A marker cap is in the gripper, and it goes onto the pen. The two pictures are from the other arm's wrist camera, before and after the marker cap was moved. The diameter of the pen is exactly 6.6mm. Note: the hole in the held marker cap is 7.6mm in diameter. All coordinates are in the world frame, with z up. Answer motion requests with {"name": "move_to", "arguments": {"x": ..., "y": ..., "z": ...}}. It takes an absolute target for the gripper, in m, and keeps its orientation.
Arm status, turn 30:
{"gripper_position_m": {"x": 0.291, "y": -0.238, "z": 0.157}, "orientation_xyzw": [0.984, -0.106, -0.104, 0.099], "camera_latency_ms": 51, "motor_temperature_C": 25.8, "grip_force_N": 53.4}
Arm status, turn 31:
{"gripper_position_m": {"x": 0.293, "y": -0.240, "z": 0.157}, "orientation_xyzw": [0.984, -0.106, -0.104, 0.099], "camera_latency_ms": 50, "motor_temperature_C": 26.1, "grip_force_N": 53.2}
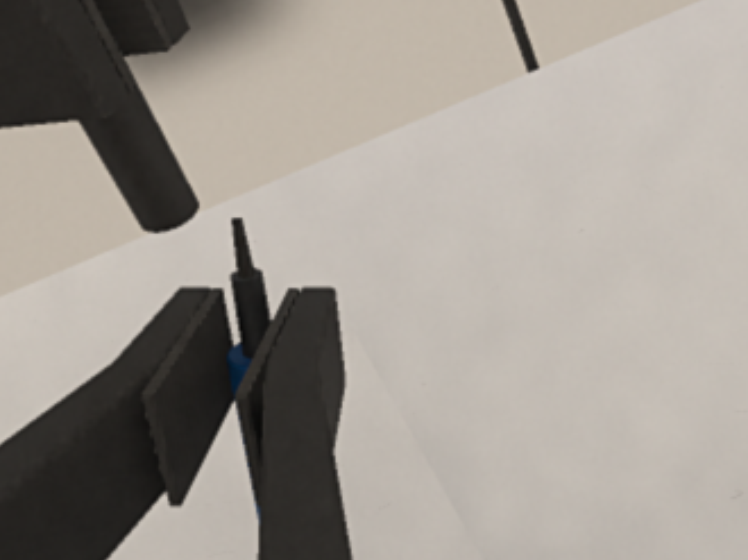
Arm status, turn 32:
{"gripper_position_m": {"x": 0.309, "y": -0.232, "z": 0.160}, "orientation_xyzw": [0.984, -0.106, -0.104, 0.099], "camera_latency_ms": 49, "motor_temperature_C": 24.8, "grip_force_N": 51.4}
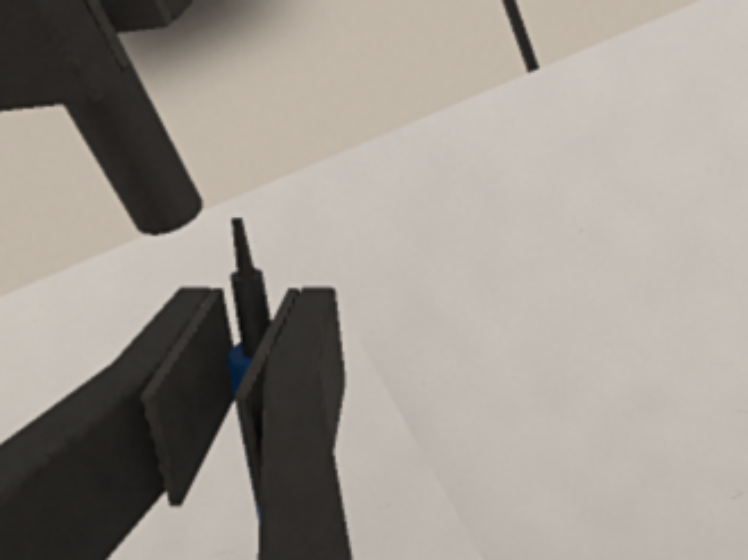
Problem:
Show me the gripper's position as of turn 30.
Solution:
{"x": 0.291, "y": -0.238, "z": 0.157}
